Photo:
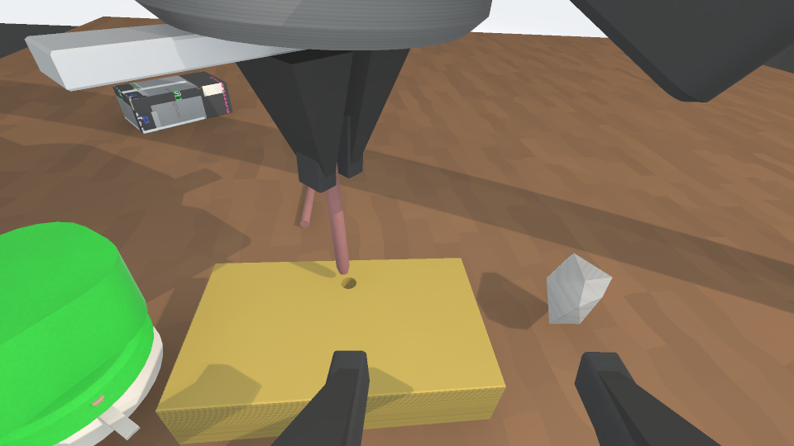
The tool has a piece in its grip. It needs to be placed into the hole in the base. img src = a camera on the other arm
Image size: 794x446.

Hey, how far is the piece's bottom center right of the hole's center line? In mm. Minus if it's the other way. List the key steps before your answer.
Bottom at (343, 271), hole at (348, 283)
Gap along the axis ≈ 4.8 mm
Pushed straight in, it lands at (343, 279)
Its miss has a component of 4.7 px left
Scale that way ≈ 2.41 px/mm
Offset = 4.7 / 2.41 = 2.0 mm
Answer: -2.0

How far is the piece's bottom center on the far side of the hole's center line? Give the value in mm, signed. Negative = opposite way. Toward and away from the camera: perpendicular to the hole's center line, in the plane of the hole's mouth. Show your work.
Bottom at (343, 271), hole at (348, 283)
Gap along the axis ≈ 4.8 mm
Pushed straight in, it lands at (343, 279)
Its miss has a component of 3.6 px away from the camera
Scale that way ≈ 1.77 px/mm
Offset = 3.6 / 1.77 = 2.0 mm
Answer: +2.0

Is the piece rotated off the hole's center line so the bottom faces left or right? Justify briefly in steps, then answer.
Bottom at (343, 271)
30 mm back along its center line: (335, 210)
If it were straight, that would be at (342, 213)
The difference has a component of 6.5 px left
At about 2.77 px/mm, that's 6.5 / 2.77 = 2.3 mm
Its upper end leans asin(2.3 / 30) = 4° that way, so its bottom points right
Answer: right

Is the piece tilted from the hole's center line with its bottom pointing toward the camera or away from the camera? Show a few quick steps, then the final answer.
Bottom at (343, 271)
30 mm back along its center line: (335, 210)
If it were straight, that would be at (342, 213)
The difference has a component of 4.0 px away from the camera
At about 1.63 px/mm, that's 4.0 / 1.63 = 2.5 mm
Its upper end leans asin(2.5 / 30) = 5° that way, so its bottom points toward the camera
Answer: toward

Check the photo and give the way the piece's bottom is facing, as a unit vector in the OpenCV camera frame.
[0.02, 0.83, 0.56]

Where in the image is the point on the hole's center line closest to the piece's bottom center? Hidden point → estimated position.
(348, 275)
